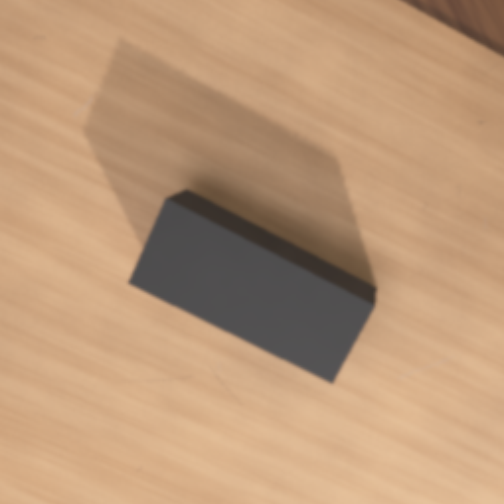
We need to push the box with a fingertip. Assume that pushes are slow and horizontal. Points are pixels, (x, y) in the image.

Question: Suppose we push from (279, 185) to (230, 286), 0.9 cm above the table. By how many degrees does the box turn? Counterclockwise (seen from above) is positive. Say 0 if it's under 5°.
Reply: 35
